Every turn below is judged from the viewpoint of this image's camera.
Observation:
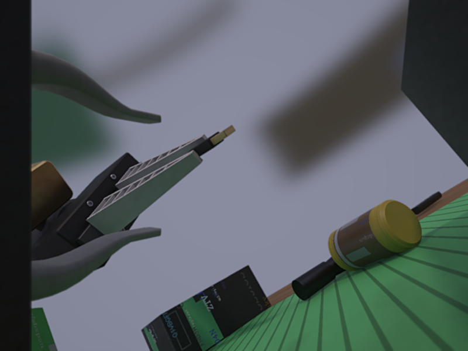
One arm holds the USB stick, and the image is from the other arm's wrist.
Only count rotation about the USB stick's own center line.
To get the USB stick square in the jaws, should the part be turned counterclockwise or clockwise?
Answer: counterclockwise
